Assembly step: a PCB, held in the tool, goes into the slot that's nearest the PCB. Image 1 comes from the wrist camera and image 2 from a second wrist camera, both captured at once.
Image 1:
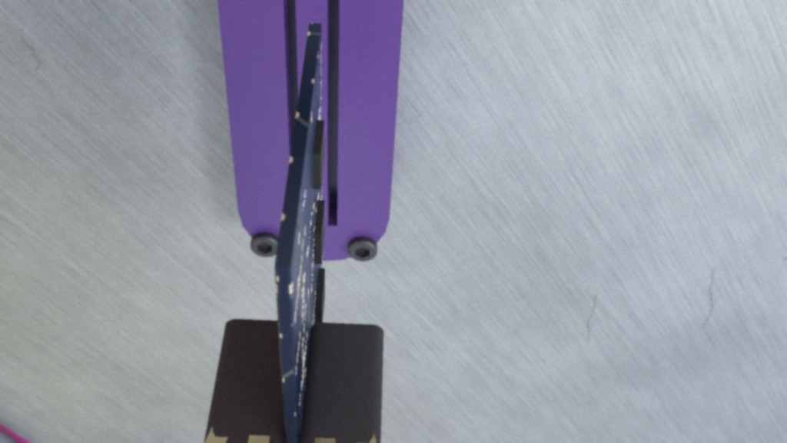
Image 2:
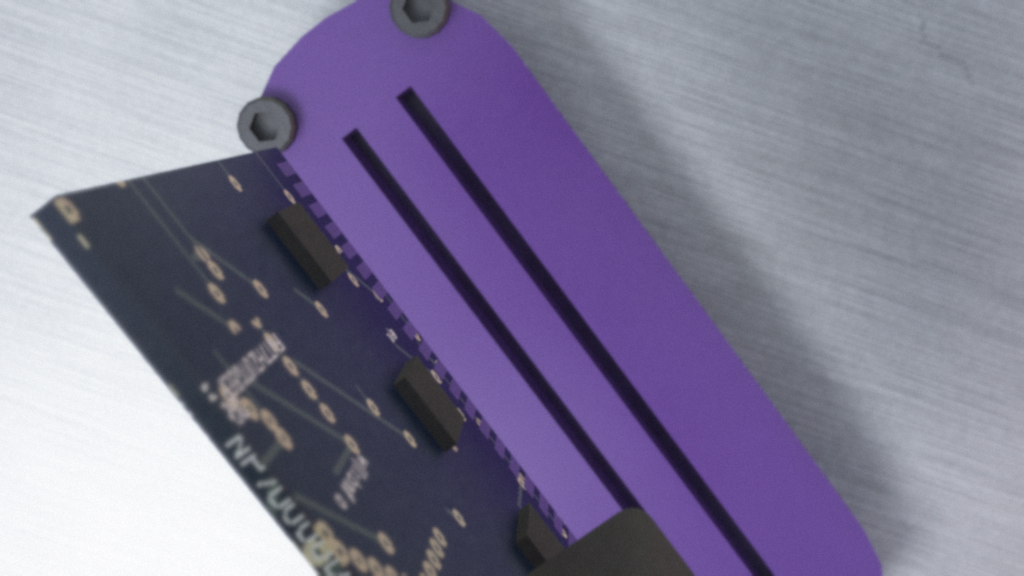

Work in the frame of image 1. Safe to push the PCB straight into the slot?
Yes. It's lined up and straight, so slide it straight in.
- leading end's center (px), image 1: (317, 227)
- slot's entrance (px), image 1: (333, 83)
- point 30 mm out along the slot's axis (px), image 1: (322, 192)
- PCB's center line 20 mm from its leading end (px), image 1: (307, 326)
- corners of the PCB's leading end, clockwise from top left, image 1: (309, 32), (321, 33), (323, 364), (315, 363)
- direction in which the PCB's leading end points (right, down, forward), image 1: [0.02, -0.70, 0.71]
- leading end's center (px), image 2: (546, 514)
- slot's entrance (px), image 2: (549, 398)
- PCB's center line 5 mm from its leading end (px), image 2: (546, 537)
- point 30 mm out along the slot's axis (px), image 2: (547, 484)
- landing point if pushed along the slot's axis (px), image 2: (550, 398)
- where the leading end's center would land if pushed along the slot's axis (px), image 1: (332, 83)
